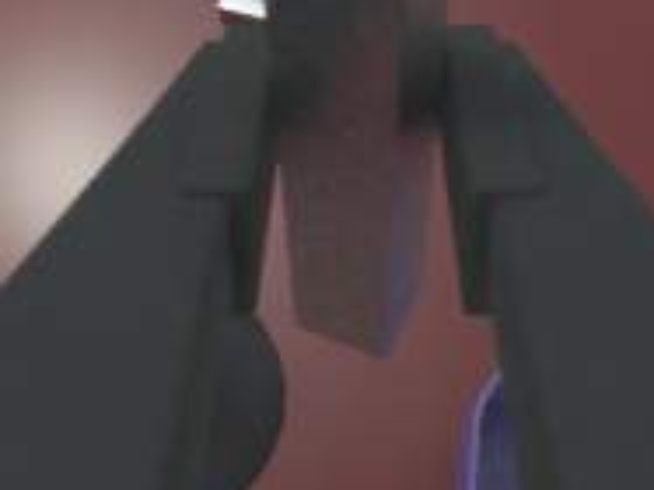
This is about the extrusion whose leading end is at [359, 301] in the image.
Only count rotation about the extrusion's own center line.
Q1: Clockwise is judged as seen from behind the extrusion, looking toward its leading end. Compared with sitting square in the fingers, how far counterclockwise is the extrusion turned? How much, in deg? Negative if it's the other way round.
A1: -24
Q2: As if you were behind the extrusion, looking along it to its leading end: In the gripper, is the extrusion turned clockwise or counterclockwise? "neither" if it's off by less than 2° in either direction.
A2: Clockwise
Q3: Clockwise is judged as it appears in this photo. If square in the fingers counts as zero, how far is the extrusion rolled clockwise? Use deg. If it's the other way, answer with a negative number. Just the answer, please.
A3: 24
